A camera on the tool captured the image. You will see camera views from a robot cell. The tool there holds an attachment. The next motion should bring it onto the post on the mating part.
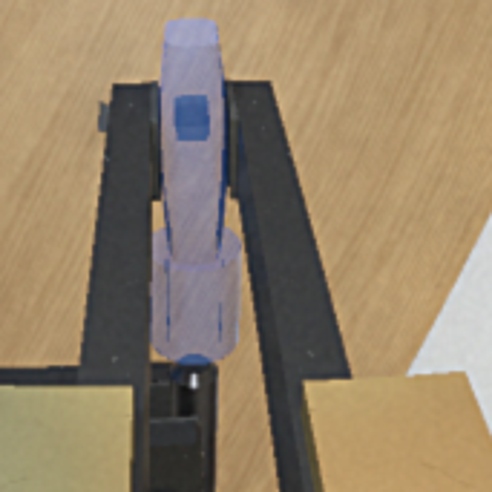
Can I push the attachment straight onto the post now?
Yes. It's lined up and straight, so push it straight on.
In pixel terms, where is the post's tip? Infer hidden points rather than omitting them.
(194, 363)
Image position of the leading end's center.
(194, 337)
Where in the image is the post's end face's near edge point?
(194, 374)
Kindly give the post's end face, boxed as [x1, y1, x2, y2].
[177, 353, 210, 374]
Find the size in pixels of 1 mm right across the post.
4.5
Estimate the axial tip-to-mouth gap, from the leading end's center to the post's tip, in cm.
0.79 cm
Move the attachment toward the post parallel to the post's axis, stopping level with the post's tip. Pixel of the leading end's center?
(194, 364)
